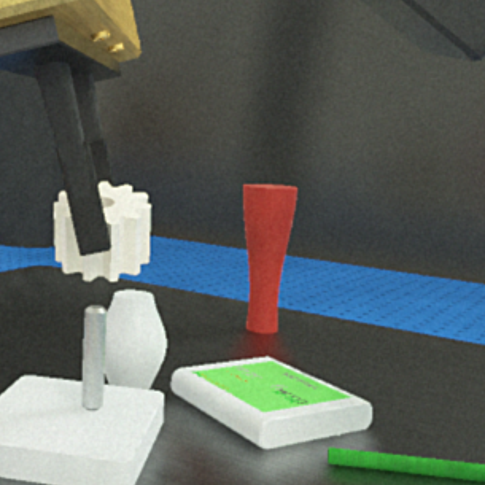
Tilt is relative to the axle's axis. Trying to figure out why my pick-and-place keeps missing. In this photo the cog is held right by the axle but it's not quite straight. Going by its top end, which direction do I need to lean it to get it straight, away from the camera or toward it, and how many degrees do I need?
Away from the camera, 21°

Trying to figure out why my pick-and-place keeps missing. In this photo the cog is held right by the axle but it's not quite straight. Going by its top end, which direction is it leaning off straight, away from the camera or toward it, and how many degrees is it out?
Toward the camera, 21°

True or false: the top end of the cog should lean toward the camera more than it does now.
False

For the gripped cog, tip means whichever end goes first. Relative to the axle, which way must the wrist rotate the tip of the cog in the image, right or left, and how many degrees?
Left, 2 degrees

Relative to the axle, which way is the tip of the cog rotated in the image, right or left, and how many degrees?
Right, 2 degrees

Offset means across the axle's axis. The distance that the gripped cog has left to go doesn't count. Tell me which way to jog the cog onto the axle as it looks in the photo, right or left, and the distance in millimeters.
Left, 1.3 millimeters

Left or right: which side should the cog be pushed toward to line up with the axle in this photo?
left

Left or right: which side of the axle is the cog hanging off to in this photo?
right
